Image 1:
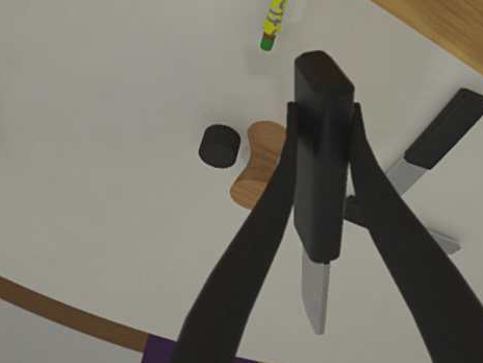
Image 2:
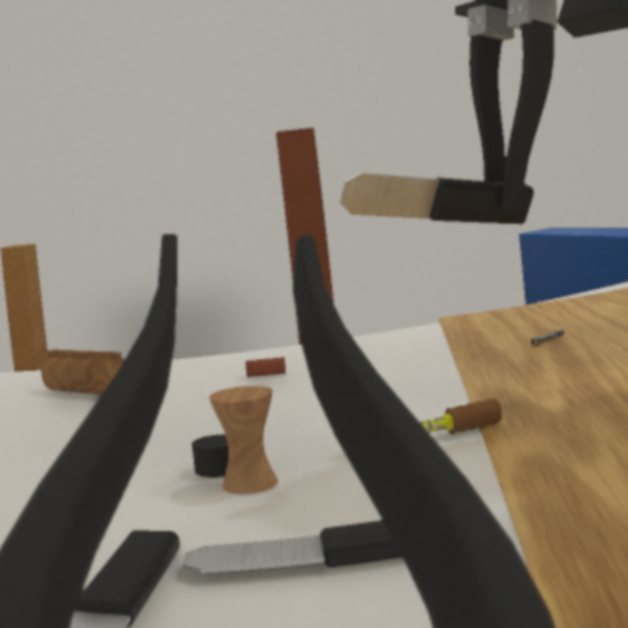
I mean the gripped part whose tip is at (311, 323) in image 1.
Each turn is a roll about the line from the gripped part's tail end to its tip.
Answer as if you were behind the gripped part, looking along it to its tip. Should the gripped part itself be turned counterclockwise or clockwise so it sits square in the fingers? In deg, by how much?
Clockwise, 18 deg

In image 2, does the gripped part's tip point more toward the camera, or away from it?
Toward
